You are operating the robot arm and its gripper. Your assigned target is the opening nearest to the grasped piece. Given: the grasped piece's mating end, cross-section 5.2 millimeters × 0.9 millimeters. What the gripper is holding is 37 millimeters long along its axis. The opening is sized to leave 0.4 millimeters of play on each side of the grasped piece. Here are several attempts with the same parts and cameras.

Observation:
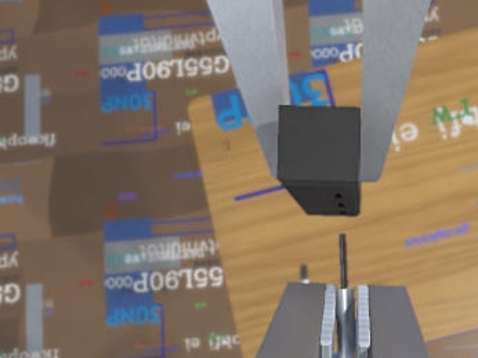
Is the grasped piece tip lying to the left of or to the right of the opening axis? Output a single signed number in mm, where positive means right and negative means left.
1
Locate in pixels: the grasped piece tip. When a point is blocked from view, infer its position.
[342, 233]

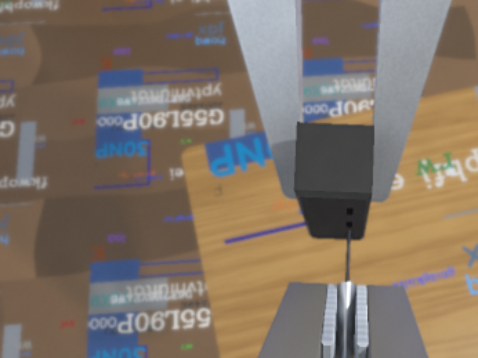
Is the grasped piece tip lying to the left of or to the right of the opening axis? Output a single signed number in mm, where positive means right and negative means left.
0
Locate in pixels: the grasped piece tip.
[349, 232]

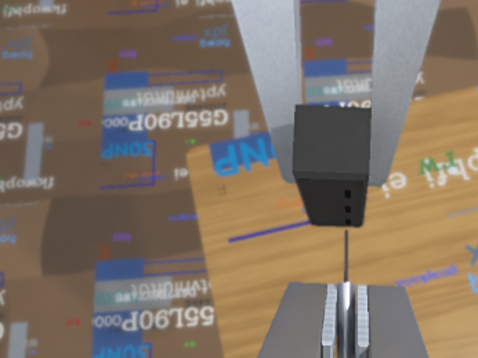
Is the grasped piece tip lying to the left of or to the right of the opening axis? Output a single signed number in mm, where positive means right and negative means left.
0
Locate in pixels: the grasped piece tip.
[346, 232]
